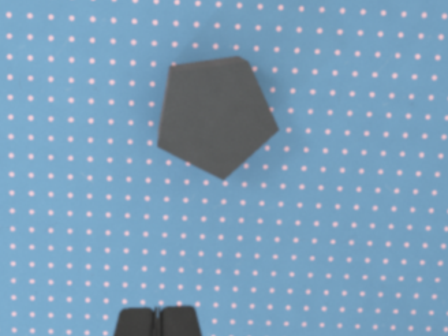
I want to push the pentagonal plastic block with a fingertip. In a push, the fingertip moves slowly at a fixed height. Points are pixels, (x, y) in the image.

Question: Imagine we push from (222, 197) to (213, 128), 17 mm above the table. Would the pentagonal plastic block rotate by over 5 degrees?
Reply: No.
